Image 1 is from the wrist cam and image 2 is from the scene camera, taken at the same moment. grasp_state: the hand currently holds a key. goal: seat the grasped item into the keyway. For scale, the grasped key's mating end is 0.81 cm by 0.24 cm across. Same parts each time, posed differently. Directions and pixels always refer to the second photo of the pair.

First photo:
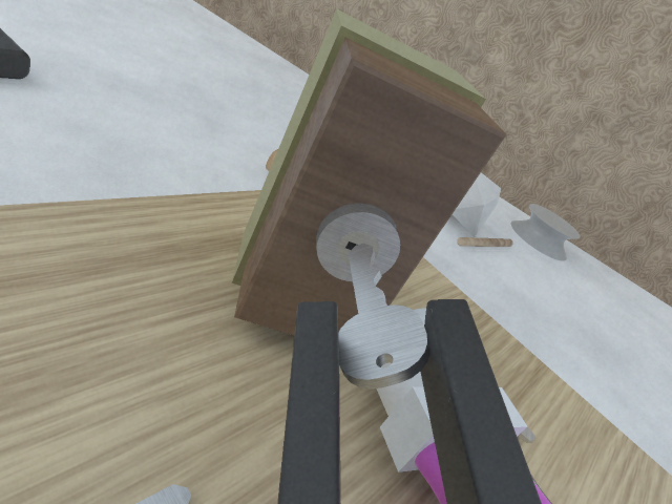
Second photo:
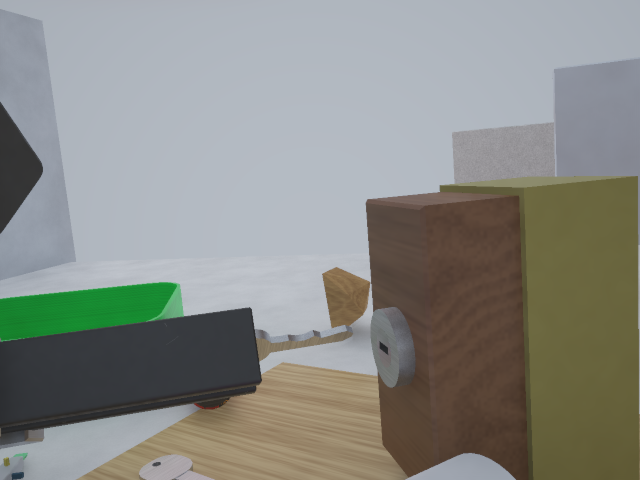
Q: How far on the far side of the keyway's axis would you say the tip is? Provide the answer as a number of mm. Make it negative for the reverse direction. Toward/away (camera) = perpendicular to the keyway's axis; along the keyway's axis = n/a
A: 1
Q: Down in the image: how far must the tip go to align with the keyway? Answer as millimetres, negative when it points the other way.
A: 8
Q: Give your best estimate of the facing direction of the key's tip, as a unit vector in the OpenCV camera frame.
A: [0.96, -0.11, 0.27]

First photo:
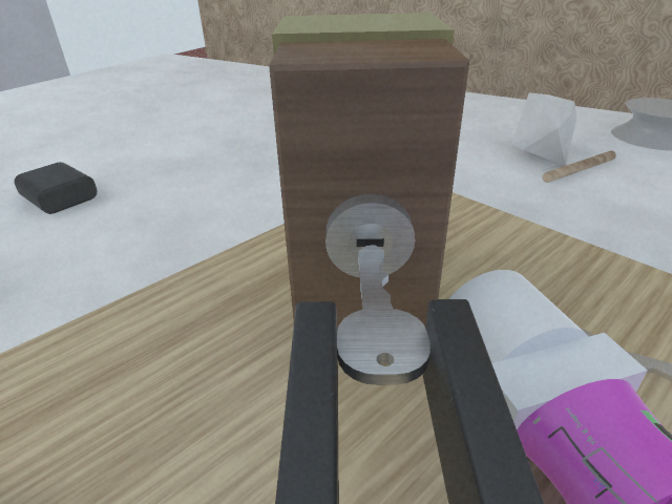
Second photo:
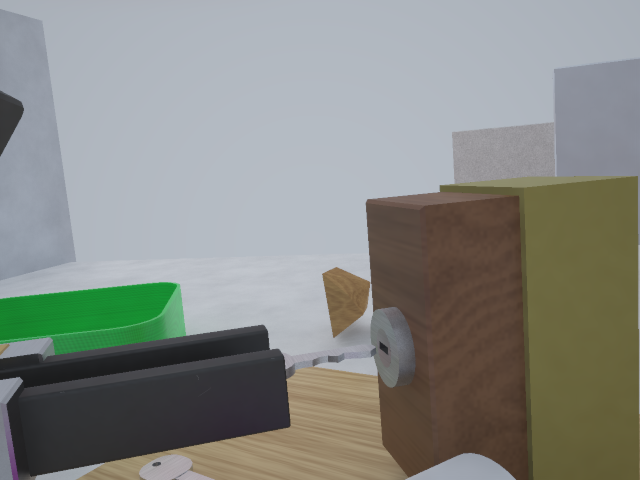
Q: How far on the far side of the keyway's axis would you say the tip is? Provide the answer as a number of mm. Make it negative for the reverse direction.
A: 0
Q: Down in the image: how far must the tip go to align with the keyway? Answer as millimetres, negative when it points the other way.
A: 0
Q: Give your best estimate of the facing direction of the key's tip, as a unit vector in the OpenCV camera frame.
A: [0.97, -0.11, 0.23]

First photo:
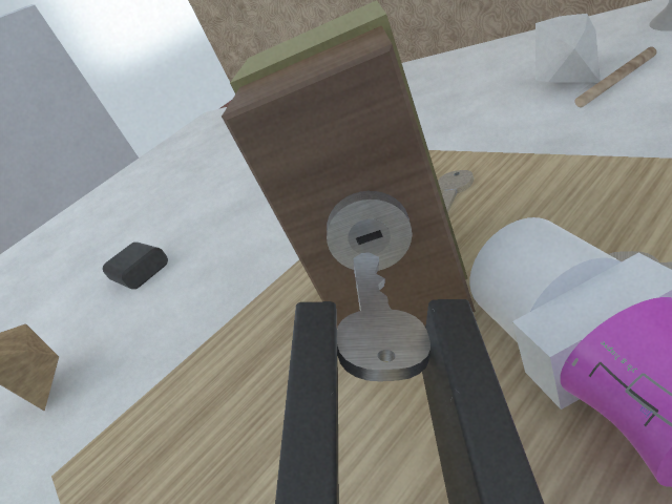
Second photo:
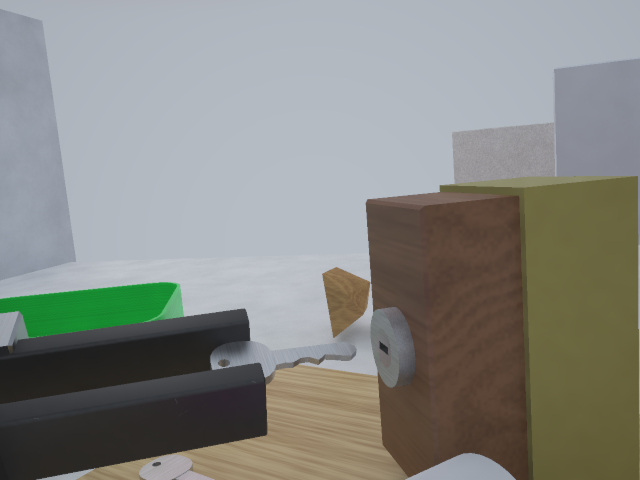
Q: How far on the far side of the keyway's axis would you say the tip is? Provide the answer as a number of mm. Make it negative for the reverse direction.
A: 2
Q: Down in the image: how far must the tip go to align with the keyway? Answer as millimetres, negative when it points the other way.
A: 1
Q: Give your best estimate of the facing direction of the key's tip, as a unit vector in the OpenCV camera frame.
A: [0.95, -0.06, 0.30]
